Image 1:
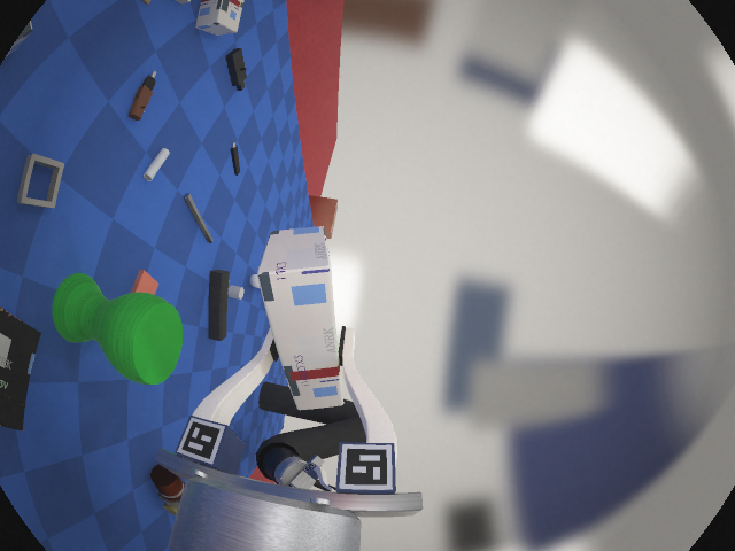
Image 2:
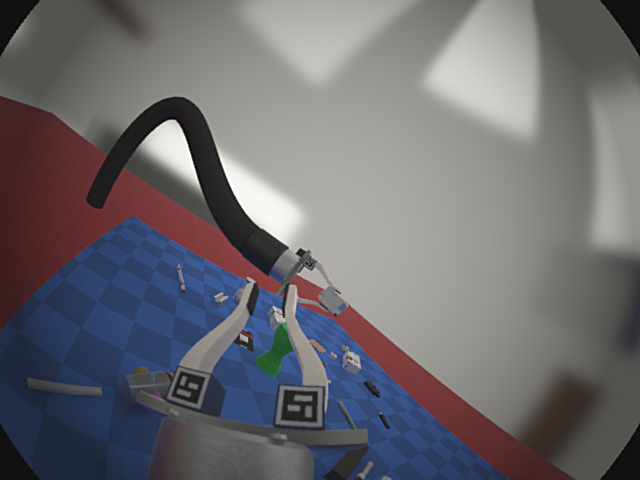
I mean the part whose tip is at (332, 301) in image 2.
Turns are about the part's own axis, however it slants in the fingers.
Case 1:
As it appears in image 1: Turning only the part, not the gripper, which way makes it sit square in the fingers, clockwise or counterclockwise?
Clockwise

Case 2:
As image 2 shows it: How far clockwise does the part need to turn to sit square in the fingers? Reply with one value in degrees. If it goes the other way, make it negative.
-13
